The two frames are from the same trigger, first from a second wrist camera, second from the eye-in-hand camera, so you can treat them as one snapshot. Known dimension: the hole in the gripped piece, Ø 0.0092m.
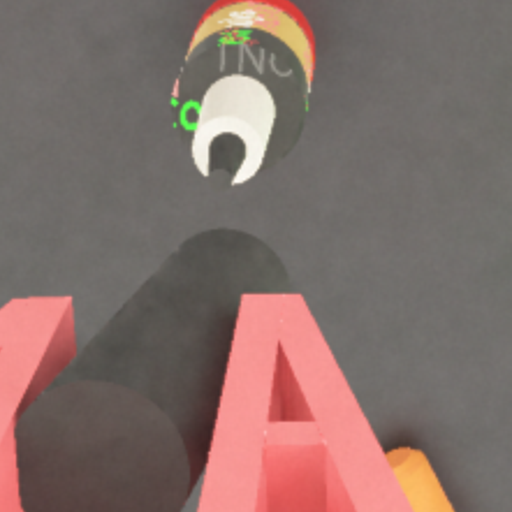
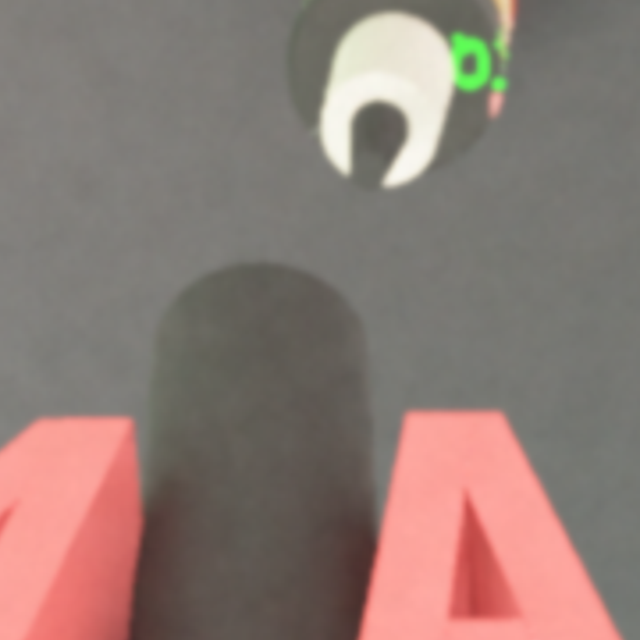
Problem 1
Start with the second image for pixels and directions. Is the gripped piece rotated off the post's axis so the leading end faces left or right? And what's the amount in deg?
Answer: 7 deg left
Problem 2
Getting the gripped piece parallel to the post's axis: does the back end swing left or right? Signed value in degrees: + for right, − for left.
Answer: -7
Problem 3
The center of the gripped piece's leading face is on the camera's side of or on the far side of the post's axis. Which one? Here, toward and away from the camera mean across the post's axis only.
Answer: far side
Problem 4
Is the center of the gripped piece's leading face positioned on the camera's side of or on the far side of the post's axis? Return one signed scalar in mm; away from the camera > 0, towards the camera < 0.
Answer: 1.7
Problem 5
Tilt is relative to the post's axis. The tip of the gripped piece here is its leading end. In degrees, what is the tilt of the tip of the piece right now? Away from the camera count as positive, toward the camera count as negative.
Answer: -6°
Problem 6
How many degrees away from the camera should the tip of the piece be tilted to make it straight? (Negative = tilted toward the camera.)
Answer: 6°
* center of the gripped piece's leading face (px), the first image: (226, 292)
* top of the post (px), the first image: (219, 180)
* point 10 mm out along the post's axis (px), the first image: (211, 211)
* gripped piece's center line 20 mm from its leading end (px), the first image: (181, 355)
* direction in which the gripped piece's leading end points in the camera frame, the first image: [0.08, -0.28, 0.96]
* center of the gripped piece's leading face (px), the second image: (261, 356)
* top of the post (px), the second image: (368, 172)
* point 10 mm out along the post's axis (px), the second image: (356, 216)
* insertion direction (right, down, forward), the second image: [-0.02, -0.40, 0.92]
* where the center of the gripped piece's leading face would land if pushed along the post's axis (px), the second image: (316, 183)
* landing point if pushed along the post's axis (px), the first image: (251, 174)
